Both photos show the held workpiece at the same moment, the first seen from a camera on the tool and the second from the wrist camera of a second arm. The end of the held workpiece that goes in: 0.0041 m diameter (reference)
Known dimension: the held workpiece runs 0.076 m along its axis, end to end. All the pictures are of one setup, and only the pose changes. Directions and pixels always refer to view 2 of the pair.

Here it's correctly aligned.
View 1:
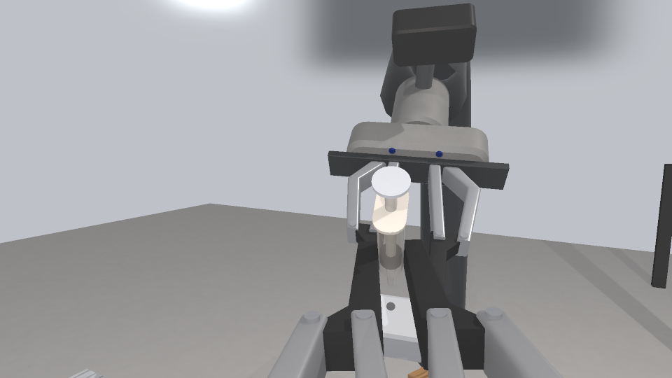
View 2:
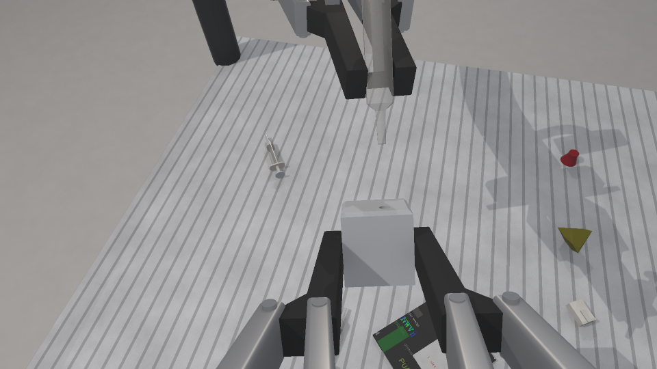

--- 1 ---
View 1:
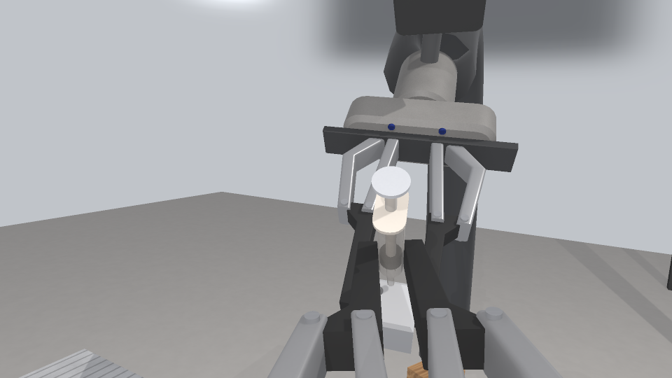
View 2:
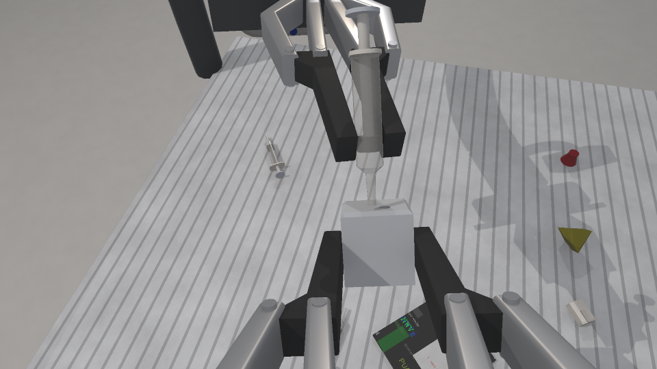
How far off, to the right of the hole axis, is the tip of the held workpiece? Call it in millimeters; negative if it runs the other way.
-5.2
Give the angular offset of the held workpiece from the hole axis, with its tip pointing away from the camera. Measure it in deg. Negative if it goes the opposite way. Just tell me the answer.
1
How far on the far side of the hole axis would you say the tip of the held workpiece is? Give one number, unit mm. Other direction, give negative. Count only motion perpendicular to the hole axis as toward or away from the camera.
-4.1
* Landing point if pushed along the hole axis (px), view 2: (372, 210)
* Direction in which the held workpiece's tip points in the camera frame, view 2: [0.07, 0.98, 0.21]

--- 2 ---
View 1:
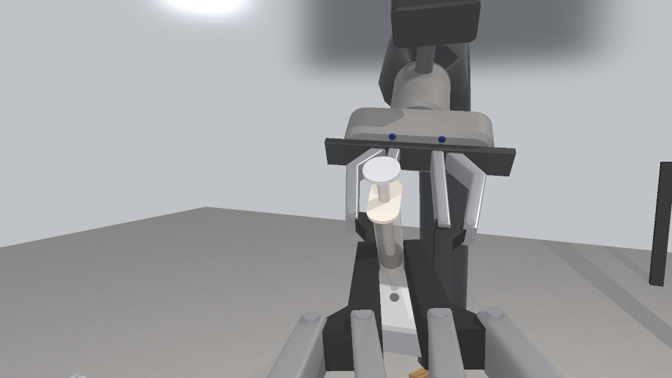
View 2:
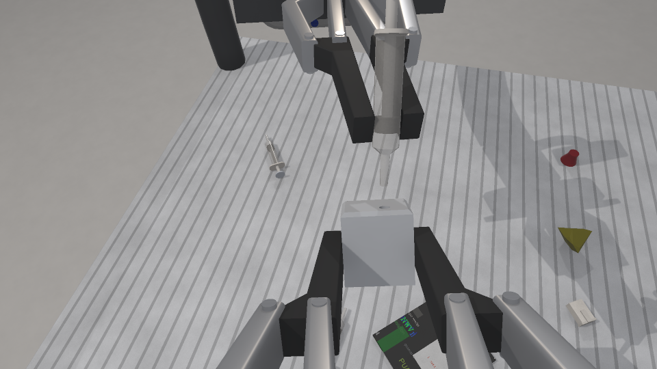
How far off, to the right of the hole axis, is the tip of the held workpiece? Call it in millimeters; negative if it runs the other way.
0.1
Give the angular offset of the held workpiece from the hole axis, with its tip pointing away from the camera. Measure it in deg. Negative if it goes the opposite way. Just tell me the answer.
5
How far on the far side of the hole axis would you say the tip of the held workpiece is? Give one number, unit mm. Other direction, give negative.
-0.2
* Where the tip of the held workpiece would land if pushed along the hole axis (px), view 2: (384, 207)
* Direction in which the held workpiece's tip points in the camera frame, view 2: [0.00, 0.96, 0.29]

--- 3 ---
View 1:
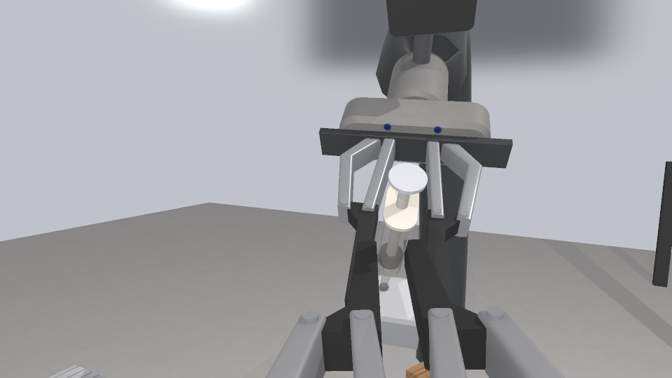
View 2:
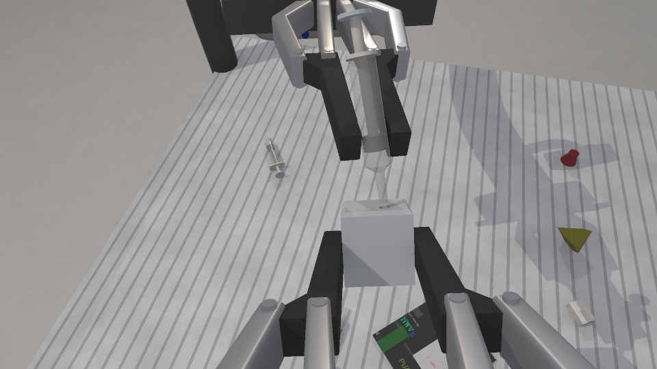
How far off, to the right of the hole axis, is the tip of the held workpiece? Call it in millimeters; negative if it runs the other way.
-0.1
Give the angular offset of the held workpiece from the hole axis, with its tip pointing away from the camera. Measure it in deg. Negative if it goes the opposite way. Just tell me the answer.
3
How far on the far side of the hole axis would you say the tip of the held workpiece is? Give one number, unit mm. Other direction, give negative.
-0.1
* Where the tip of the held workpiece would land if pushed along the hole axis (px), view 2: (384, 207)
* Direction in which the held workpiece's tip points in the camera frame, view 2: [0.18, 0.95, 0.24]

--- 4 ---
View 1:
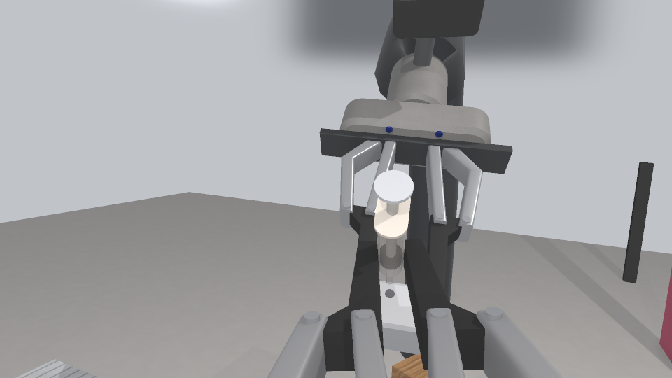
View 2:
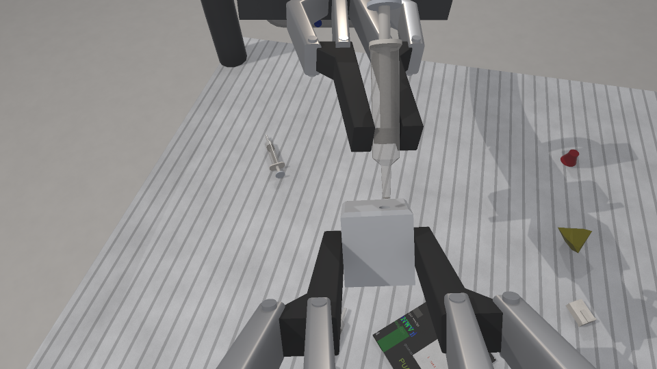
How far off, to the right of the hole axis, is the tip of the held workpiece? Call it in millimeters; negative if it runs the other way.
1.0
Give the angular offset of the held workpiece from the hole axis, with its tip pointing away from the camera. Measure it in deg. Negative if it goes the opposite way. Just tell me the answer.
-1
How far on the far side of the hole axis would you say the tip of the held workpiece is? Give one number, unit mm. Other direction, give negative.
-3.9
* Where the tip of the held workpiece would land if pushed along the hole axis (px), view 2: (386, 209)
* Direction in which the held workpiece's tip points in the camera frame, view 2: [0.04, 0.98, 0.17]
